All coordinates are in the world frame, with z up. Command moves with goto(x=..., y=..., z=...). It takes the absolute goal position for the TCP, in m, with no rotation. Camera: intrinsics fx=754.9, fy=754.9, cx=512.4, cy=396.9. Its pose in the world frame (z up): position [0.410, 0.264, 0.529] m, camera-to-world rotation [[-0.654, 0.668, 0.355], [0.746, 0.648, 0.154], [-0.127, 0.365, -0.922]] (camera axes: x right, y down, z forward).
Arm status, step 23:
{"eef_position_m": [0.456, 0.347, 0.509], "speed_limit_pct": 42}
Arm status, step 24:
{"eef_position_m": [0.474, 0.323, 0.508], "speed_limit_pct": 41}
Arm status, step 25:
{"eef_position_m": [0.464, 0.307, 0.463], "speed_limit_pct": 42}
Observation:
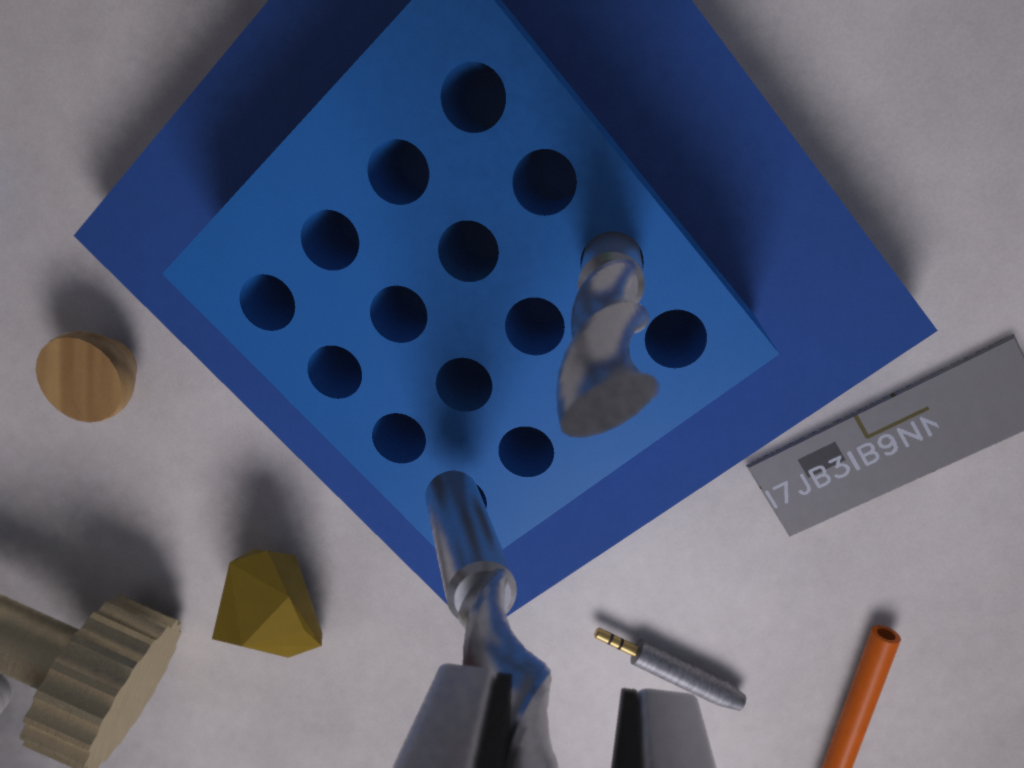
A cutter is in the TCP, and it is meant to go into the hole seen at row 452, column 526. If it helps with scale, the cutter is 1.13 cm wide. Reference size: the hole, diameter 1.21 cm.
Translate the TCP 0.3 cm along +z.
goto(x=0.464, y=0.307, z=0.466)
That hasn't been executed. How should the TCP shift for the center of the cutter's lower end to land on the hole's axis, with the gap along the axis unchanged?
goto(x=0.449, y=0.314, z=0.463)
